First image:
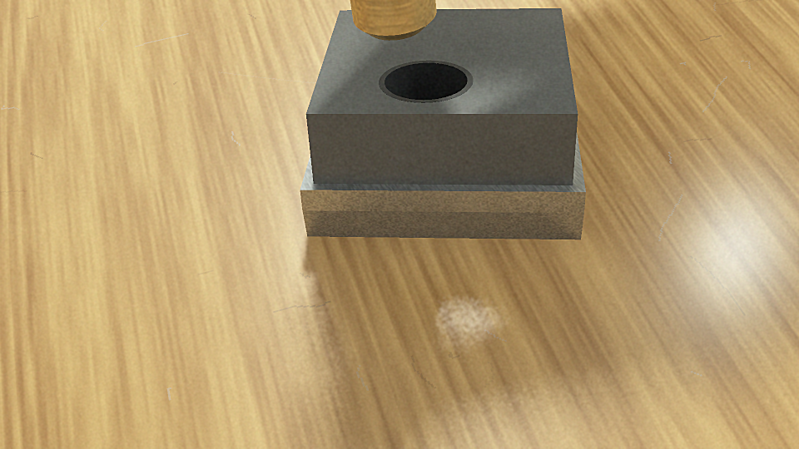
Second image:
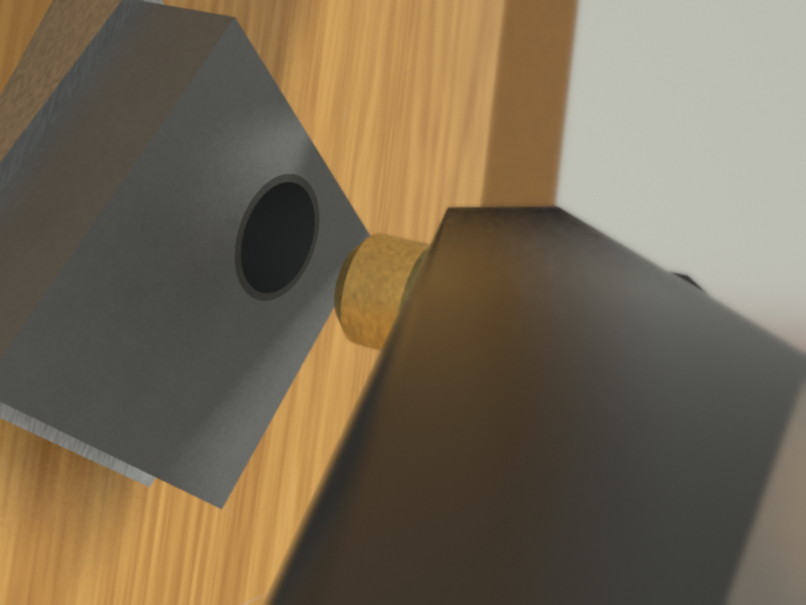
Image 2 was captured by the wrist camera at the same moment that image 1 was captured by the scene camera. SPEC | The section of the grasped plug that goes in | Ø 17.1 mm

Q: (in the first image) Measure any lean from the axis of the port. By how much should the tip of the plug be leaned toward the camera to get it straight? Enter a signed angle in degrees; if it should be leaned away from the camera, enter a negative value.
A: 5°
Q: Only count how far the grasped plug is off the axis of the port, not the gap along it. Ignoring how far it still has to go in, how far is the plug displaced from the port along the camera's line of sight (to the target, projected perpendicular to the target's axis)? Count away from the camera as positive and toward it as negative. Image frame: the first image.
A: +1.6 mm
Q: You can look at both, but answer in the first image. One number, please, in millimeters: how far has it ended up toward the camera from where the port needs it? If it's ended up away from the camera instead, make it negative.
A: -1.6 mm
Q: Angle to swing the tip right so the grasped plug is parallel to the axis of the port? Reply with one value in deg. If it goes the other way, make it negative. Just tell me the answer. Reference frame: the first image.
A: -4
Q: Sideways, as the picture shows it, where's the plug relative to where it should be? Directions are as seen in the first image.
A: Too far left
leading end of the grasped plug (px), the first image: (396, 25)
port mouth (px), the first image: (425, 80)
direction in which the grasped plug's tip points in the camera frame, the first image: [0.11, 0.77, 0.63]
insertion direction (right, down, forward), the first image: [0.04, 0.82, 0.56]
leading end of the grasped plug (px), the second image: (353, 284)
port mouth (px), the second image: (279, 238)
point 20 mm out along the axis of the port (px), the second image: (390, 274)
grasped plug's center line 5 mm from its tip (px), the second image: (383, 292)
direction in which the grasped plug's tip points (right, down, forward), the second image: [-0.90, -0.23, 0.36]
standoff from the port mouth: 1.19 cm
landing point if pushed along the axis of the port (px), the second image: (291, 263)
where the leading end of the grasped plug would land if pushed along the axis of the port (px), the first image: (398, 78)
